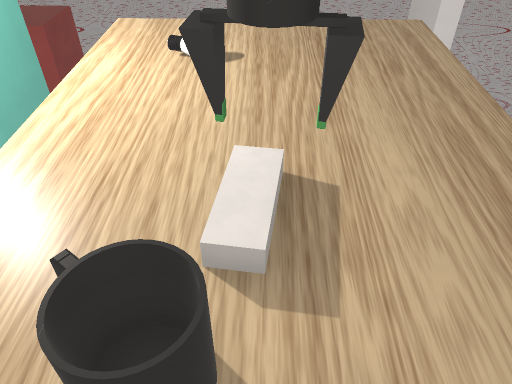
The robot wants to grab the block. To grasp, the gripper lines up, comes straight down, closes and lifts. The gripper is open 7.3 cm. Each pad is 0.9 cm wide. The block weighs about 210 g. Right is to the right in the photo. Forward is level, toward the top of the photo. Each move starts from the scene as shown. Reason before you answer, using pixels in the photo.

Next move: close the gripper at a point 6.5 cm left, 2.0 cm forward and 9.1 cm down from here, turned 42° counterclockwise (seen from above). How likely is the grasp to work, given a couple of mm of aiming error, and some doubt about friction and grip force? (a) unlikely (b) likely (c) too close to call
Open fingertips: (167, 207) and (233, 180)
Their height above the table: 1.6 cm
Way in: a finger hits the block at (230, 166).
Answer: a

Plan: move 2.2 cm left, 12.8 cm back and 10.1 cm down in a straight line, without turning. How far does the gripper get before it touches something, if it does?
Path of the gripper's tip: (270, 121) to (241, 336)
Height above the table: 10.7 cm to 0.6 cm
After 13.4 cm, a finger hits the mug at (151, 239).
Answer: About 13.4 cm

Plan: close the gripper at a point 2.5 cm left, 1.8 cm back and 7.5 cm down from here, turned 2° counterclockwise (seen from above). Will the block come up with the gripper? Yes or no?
Open fingertips: (200, 203) and (282, 209)
Their height above the table: 3.2 cm
Way in: clear.
Between the pads: nothing. They close 0.2 cm short of it.
Answer: No

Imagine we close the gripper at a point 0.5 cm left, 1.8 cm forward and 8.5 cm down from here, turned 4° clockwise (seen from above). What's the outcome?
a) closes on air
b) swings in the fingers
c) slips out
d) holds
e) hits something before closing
Open fingertips: (226, 184) and (300, 194)
Their height above the table: 2.1 cm
Way in: a finger hits the block at (224, 181).
Answer: e

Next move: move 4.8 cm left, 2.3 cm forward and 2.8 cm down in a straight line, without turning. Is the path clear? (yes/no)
Path of the gripper's tip: (270, 121) to (214, 135)
Height above the table: 10.7 cm to 7.9 cm
Nothing is in the way.
Answer: yes
